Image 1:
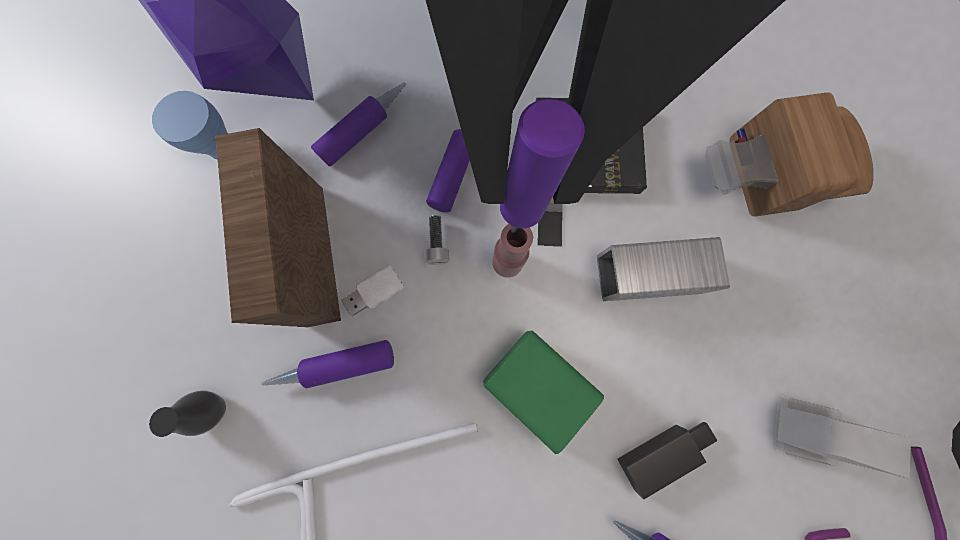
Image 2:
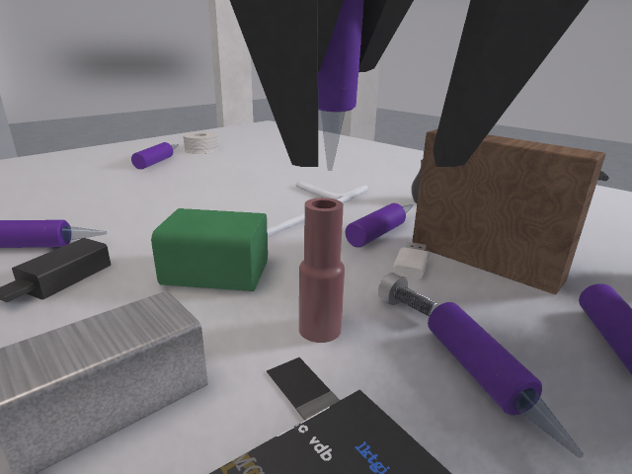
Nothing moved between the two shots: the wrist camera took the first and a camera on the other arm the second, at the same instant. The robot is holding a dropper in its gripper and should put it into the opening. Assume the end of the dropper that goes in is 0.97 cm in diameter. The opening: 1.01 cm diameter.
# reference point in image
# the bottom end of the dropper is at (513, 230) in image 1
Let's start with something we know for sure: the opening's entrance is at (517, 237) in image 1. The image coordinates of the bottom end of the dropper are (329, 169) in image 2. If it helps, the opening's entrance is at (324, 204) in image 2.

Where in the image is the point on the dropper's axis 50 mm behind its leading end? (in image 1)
(533, 176)
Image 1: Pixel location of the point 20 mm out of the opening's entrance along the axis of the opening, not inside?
(521, 224)
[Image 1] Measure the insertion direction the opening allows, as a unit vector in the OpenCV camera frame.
[0.00, 0.18, 0.98]
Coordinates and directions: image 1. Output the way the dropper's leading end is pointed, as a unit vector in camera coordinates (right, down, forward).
[-0.04, 0.25, 0.97]
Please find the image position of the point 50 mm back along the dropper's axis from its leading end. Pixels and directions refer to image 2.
(336, 29)
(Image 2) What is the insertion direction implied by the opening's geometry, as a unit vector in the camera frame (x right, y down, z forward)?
[-0.03, 0.90, 0.43]
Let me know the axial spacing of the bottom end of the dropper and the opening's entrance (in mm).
13.6 mm
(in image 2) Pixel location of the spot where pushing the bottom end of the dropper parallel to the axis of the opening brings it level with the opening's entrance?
(328, 202)
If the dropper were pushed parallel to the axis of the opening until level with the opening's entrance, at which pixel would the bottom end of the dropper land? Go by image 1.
(511, 238)
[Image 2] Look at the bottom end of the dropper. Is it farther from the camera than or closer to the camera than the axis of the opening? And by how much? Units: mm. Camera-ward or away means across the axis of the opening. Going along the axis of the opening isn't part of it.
Farther, 2.3 mm
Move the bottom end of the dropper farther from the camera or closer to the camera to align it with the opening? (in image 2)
Closer
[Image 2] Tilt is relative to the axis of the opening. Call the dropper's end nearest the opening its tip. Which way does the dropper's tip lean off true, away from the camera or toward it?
Away
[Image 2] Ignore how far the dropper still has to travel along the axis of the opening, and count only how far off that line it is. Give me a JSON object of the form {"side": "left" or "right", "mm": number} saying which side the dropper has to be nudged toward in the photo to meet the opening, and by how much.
{"side": "left", "mm": 1.9}
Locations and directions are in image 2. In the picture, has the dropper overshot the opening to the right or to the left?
It has overshot to the right.
